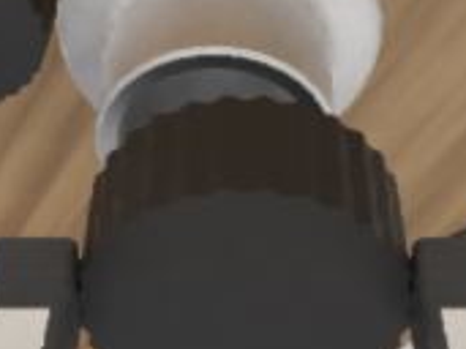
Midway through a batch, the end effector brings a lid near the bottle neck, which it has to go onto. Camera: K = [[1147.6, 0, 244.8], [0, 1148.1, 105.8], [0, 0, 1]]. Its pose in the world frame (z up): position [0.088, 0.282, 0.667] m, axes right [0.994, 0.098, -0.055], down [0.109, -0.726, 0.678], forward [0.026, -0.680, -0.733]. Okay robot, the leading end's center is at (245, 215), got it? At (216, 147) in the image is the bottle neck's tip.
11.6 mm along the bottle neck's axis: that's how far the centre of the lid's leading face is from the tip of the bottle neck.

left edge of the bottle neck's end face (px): (99, 145)
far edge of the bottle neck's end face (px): (215, 229)
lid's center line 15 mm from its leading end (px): (245, 303)
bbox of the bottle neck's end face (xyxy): [99, 54, 332, 229]
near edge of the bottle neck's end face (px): (216, 54)
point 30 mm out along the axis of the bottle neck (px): (211, 316)
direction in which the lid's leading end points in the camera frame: [0.00, -0.64, 0.77]
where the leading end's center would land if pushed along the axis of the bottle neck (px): (245, 156)
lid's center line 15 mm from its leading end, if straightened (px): (245, 303)

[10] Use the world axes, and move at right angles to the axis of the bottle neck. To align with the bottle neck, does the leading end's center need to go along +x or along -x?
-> -x

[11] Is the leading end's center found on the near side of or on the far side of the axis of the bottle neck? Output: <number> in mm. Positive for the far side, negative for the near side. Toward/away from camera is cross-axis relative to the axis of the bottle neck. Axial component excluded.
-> 1.6

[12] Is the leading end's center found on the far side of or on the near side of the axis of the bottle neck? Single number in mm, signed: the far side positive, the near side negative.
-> 1.6

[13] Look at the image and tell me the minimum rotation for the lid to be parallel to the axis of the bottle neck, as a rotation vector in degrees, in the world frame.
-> [0, 0, 0]

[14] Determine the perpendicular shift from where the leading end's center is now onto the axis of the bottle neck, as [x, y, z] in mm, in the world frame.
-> [-4.1, 1.2, 0.1]
